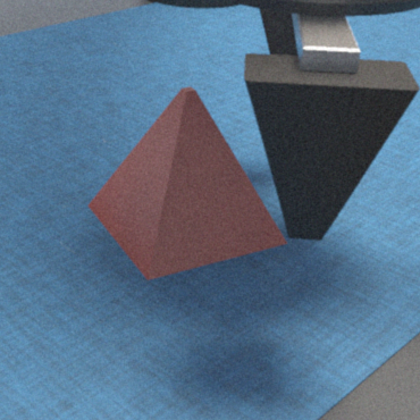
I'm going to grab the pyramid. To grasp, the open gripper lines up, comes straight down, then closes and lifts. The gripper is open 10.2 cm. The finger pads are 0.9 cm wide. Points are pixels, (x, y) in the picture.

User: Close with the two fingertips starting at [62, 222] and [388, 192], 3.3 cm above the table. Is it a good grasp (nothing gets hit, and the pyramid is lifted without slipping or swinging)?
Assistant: No.
